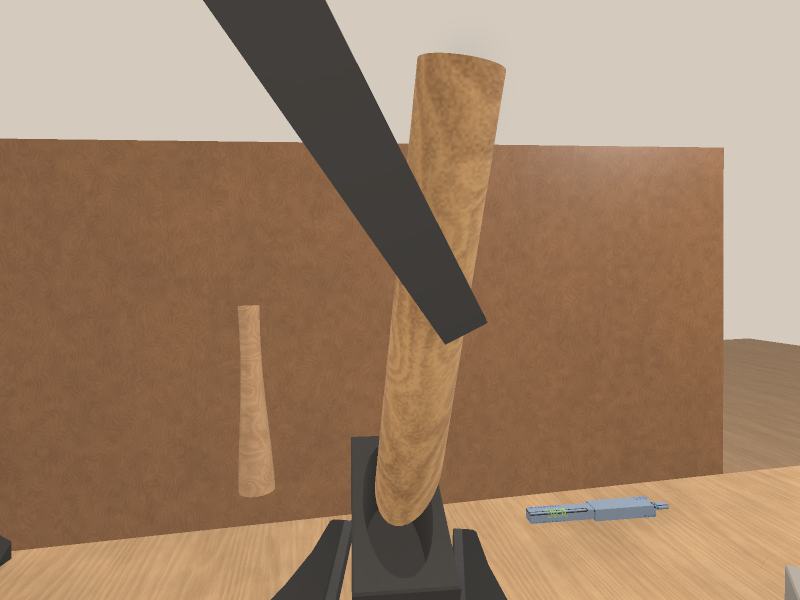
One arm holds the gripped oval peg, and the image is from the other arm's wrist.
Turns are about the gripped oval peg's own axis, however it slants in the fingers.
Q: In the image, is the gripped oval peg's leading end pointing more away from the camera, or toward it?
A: away
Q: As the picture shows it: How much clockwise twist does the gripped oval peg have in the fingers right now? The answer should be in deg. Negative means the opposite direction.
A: +17
